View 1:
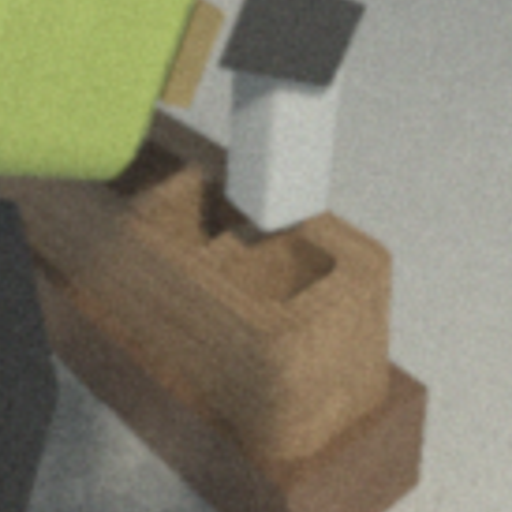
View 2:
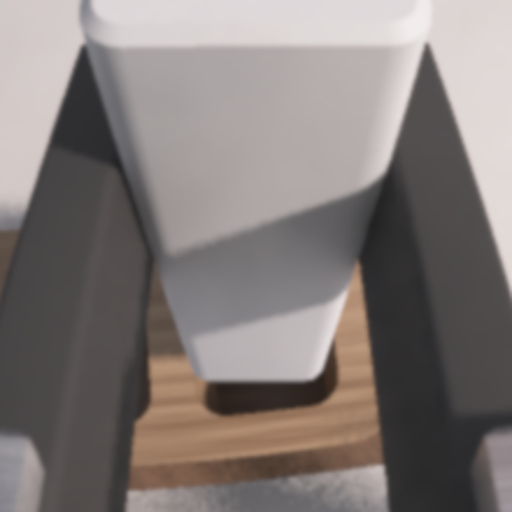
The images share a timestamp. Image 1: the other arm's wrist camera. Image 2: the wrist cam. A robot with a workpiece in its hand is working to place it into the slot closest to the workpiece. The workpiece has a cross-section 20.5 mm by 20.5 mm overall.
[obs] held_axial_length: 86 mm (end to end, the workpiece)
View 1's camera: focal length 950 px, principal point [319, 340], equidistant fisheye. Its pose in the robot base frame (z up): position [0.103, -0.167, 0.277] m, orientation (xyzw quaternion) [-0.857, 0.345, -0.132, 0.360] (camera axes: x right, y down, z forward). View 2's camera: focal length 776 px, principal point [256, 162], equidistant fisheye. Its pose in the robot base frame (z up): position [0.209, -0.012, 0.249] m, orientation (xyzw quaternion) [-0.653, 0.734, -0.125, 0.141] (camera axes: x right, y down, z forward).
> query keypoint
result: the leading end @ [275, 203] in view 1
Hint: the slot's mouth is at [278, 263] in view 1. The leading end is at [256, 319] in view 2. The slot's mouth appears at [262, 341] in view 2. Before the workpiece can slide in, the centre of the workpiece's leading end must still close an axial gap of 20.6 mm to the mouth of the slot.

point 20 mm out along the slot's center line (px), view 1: [274, 206]
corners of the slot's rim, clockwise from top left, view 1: [211, 264], [282, 222], [345, 263], [274, 309]
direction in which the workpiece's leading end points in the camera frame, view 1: [-0.10, 0.73, 0.67]
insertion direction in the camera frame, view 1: [0.02, 0.71, 0.71]
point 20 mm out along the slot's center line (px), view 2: [257, 322]
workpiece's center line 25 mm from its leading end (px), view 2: [256, 263]
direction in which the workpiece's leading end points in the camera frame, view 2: [0.00, 0.48, 0.88]
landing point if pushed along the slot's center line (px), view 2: [261, 338]
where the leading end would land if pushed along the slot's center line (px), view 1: [279, 262]
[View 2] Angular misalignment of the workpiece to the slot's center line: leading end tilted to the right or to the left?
left
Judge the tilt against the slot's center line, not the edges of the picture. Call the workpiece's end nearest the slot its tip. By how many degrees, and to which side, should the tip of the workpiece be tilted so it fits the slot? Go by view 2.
2.4° to the right
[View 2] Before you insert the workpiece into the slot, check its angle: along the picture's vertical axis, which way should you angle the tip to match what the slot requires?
Up
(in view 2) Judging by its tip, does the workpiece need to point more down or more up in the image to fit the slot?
up
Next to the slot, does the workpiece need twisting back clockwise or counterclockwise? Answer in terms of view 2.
counterclockwise
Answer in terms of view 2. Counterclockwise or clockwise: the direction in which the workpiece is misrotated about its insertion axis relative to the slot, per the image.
clockwise
